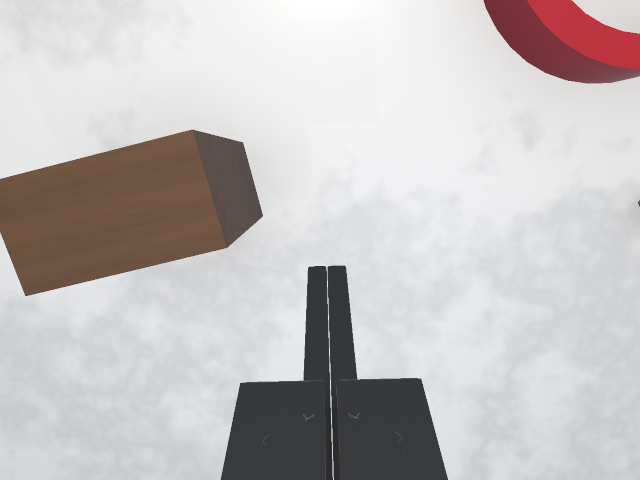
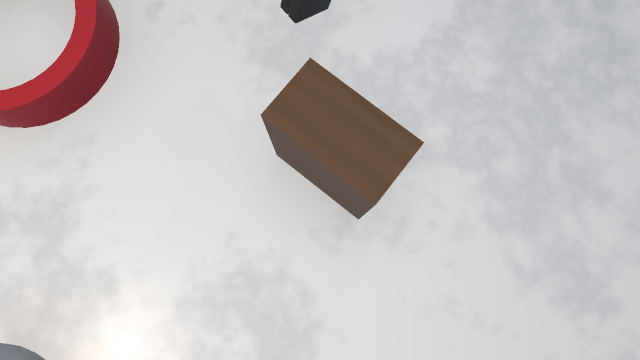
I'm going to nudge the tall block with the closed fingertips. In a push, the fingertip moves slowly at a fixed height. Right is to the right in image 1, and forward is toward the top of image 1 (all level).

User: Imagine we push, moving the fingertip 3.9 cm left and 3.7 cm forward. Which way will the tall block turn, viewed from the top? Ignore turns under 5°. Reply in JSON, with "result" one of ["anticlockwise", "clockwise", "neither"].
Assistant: {"result": "anticlockwise"}
